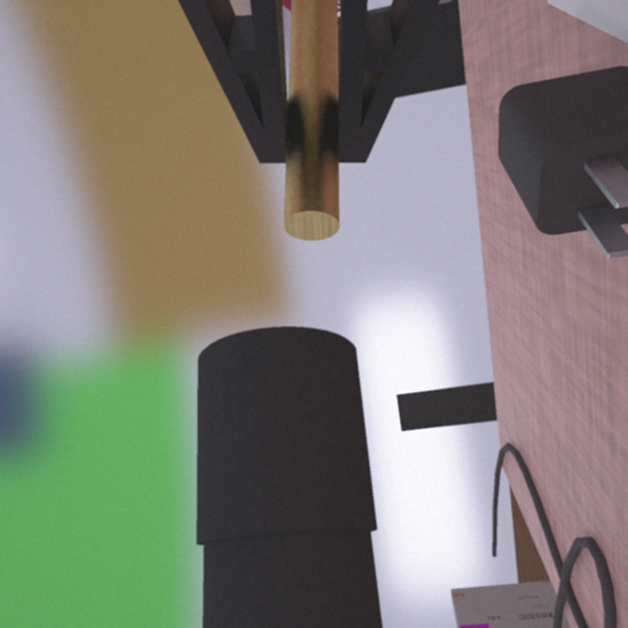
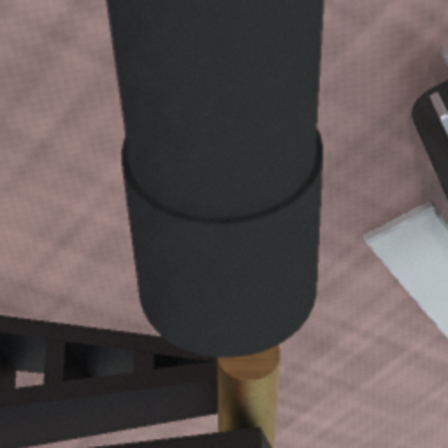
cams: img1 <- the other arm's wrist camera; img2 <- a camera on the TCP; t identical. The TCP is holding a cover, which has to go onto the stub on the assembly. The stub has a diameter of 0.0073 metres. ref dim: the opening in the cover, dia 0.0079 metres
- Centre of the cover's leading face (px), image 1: (278, 356)
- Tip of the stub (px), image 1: (311, 226)
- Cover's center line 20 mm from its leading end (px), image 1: (288, 547)
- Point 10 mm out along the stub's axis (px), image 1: (310, 296)
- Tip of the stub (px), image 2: (248, 353)
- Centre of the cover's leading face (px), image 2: (227, 287)
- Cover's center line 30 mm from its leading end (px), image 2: (217, 53)
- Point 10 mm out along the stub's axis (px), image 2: (250, 305)
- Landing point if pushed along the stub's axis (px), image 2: (227, 380)
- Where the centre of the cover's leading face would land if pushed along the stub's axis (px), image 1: (283, 215)
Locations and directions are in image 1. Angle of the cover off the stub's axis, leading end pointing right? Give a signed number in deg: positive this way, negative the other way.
-5
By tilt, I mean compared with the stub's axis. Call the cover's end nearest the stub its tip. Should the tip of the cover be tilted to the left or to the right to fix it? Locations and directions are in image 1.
The tip should be tilted to the right.
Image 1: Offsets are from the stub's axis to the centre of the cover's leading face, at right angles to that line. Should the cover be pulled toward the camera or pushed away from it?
pushed
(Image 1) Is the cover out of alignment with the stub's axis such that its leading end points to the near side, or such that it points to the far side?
Far side
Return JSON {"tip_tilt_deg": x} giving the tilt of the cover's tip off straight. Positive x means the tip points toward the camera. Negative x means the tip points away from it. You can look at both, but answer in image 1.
{"tip_tilt_deg": -2}
